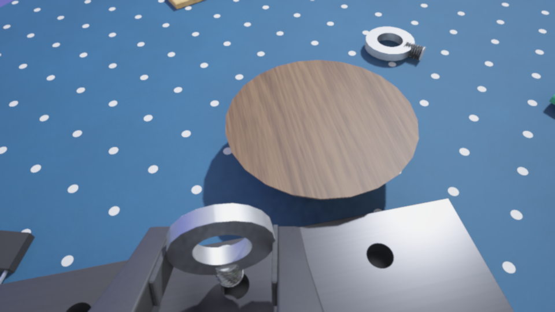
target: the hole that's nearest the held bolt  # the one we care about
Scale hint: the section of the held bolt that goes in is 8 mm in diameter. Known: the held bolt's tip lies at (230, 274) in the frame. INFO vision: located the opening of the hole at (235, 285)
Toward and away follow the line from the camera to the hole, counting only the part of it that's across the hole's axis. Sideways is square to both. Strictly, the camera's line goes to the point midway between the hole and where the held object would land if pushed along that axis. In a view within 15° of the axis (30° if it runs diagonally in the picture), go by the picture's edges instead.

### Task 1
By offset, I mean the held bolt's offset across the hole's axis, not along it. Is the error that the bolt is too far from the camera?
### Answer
Yes
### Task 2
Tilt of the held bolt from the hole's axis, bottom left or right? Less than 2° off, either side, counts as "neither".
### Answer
left
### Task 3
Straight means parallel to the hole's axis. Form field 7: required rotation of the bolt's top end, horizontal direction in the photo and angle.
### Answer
Left, 2°
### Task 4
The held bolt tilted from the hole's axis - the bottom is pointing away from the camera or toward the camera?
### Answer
toward
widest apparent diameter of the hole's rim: 30 px
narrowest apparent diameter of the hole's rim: 27 px
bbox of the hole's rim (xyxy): [221, 271, 249, 299]
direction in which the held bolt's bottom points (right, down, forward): [0.00, 0.67, 0.75]
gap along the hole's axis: 6.2 mm
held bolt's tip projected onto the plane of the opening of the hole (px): (232, 282)
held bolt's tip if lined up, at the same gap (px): (232, 277)
